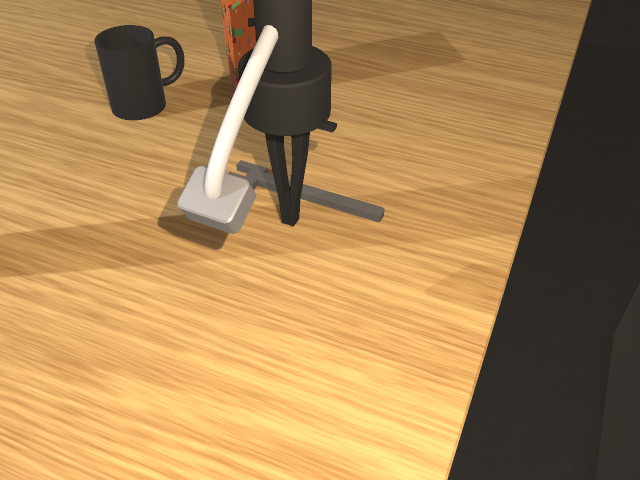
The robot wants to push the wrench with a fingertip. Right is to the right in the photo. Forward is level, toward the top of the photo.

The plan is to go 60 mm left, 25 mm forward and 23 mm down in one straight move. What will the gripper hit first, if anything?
The table
